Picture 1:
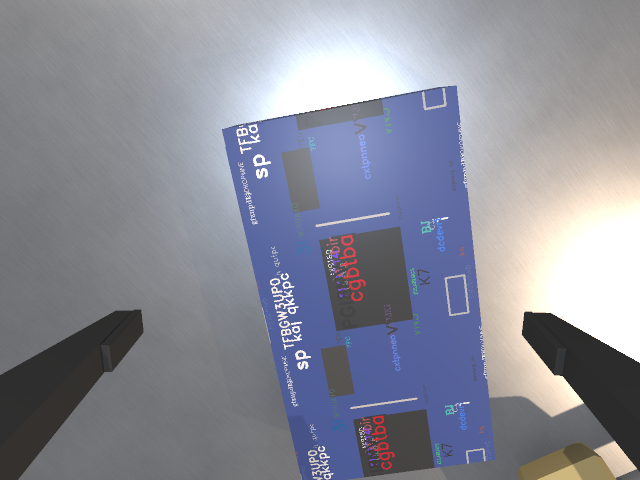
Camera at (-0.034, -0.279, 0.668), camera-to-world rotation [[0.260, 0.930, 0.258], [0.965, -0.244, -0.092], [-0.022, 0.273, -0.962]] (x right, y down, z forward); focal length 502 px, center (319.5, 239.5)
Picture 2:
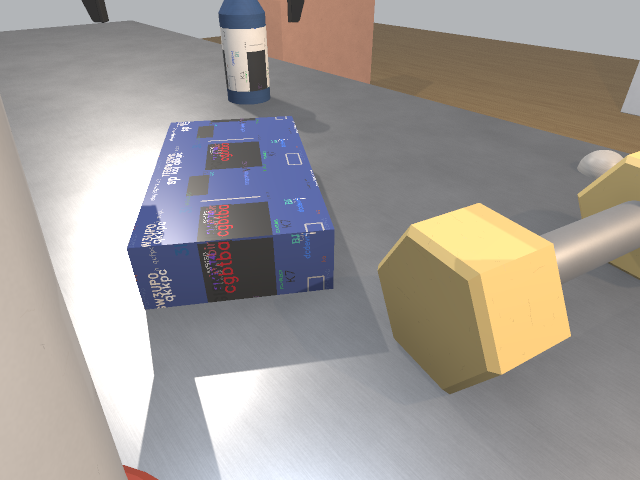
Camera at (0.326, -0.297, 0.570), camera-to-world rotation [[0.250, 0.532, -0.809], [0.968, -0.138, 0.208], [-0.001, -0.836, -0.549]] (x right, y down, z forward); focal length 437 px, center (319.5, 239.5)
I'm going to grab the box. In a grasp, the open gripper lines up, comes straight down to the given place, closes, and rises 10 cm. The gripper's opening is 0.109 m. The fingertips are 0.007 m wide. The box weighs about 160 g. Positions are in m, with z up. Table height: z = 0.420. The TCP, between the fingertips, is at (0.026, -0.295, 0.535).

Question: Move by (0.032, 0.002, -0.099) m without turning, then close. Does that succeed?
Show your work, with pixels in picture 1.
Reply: Open fingertips: (240, 291) and (462, 292)
Their height above the table: 0.016 m
Way in: a finger hits the box at (478, 302).
Answer: No

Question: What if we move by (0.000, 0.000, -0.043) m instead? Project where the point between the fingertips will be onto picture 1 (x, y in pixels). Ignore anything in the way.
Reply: (331, 271)

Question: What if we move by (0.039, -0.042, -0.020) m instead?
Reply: (245, 423)

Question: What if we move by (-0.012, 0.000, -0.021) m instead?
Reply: (321, 260)

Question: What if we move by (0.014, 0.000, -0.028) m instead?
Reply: (341, 323)
